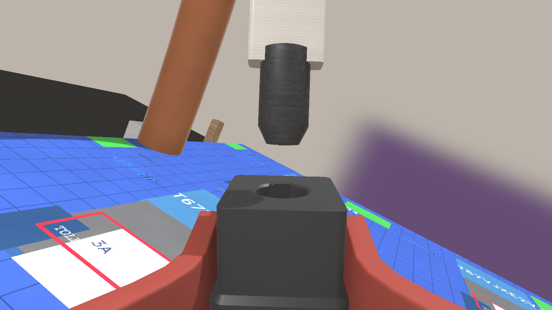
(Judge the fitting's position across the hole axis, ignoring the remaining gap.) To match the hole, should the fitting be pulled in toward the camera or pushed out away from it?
Pushed out

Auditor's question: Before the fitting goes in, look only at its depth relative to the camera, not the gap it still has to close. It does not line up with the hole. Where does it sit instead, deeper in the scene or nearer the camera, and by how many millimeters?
Nearer the camera, 5.0 mm

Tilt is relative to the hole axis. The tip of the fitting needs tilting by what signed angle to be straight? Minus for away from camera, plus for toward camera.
-12°

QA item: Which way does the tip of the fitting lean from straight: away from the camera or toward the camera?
The tip leans 12° toward the camera.

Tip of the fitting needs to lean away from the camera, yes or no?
Yes
